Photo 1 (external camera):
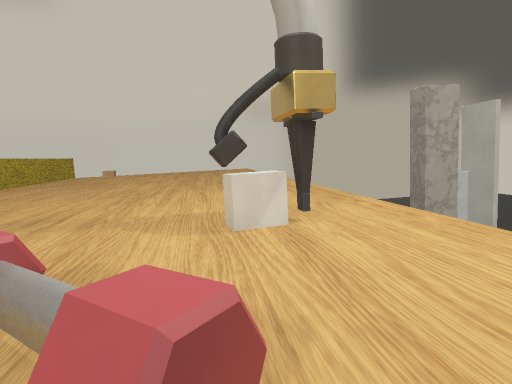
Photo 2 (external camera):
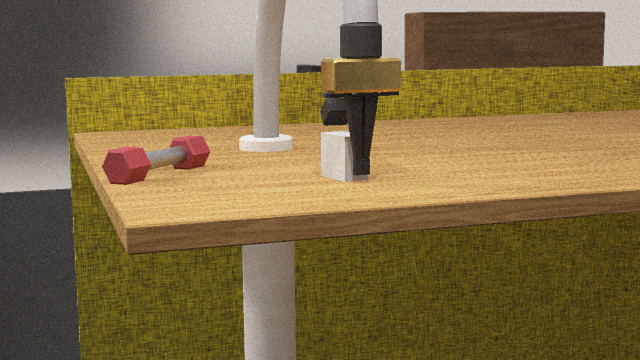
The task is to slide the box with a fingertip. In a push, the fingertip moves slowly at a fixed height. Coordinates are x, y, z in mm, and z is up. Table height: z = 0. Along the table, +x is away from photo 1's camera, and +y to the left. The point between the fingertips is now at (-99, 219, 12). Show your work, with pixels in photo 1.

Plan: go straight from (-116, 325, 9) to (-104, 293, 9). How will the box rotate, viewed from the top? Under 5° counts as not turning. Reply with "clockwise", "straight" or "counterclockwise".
Center of mass: (255, 199)
Path: (210, 220) to (240, 216)
Looking along the push, its line passes 12 mm left of the center of mass.
Pushing on the left turns it clockwise.
Answer: clockwise
